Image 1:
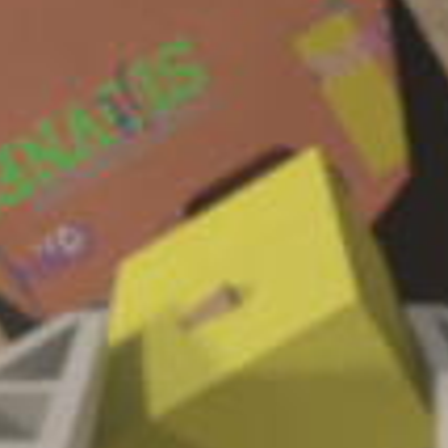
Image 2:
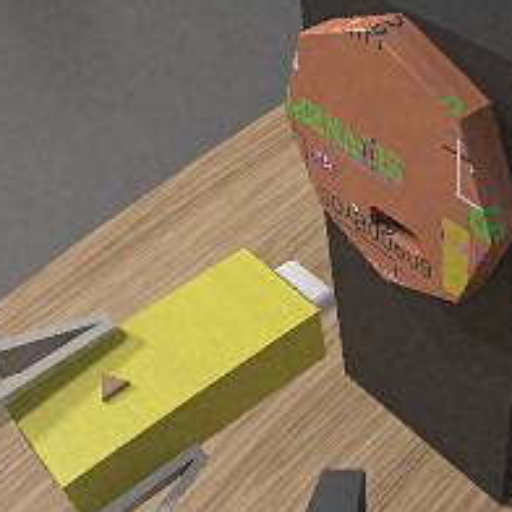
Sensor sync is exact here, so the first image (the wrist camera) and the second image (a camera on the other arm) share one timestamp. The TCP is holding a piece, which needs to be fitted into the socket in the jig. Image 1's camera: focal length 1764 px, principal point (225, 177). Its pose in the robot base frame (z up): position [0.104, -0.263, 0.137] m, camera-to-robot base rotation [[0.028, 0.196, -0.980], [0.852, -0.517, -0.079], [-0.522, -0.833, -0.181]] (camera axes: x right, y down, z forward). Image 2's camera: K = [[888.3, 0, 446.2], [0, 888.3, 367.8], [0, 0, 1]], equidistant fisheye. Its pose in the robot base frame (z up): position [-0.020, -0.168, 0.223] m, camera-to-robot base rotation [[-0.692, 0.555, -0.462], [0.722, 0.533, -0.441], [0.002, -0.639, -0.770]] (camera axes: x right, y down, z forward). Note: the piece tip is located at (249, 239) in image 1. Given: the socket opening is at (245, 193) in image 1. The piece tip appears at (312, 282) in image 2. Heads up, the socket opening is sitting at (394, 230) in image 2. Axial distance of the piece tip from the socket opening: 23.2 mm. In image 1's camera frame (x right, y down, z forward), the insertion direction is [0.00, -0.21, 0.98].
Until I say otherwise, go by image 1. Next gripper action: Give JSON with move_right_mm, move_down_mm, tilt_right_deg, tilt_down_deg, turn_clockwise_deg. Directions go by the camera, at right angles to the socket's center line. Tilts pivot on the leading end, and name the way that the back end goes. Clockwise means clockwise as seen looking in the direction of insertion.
{"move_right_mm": -0.1, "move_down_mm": -0.2, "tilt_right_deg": 0, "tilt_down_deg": 0, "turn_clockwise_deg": 0}

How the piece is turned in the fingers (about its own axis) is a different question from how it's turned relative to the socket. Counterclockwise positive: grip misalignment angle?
+30.6°

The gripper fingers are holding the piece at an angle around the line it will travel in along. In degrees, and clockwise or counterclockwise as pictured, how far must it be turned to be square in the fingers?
30.6 degrees, clockwise
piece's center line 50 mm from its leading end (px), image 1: (258, 379)
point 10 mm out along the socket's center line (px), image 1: (246, 211)
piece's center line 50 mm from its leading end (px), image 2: (115, 414)
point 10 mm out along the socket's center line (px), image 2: (360, 251)
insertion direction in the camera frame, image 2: [0.71, -0.54, 0.45]
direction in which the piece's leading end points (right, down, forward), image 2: [0.71, -0.54, 0.45]
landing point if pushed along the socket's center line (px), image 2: (394, 231)
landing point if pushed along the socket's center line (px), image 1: (246, 195)
